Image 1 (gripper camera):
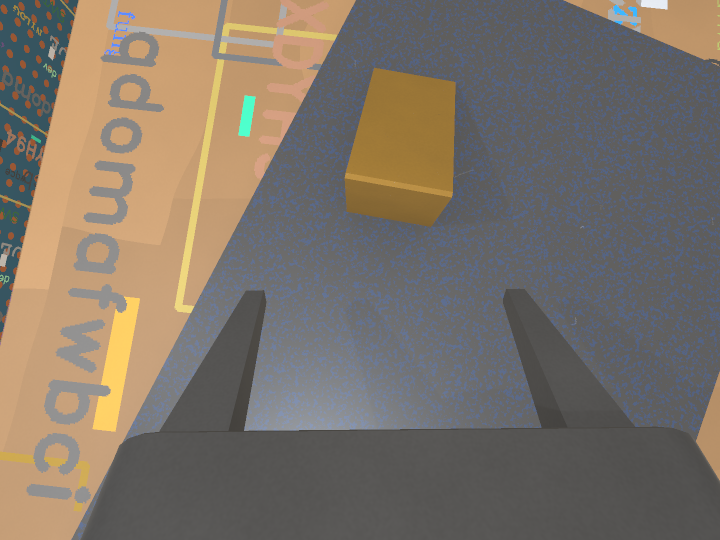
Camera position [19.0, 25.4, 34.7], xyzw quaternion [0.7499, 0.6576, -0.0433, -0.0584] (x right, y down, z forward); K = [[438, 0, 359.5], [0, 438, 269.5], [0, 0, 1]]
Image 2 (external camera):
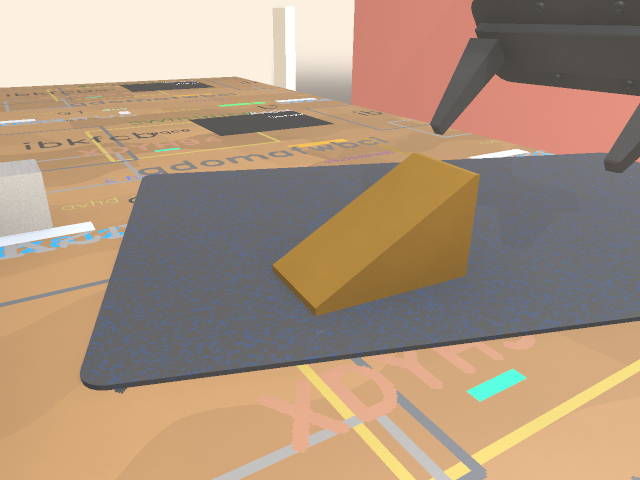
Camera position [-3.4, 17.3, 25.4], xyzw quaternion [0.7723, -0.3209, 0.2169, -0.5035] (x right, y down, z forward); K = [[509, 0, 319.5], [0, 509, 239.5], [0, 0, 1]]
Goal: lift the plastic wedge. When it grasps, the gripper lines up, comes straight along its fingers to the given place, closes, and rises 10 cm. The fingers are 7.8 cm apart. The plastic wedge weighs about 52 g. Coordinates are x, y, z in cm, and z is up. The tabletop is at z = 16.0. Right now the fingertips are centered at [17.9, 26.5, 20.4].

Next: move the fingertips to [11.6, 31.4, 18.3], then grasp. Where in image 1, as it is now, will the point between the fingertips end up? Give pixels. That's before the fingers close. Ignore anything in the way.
[480, 128]

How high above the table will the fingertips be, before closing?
2.3 cm

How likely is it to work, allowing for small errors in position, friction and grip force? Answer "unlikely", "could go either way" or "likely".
unlikely

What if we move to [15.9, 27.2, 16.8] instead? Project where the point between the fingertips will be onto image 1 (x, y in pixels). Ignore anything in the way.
[387, 252]

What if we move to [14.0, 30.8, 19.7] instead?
[486, 173]
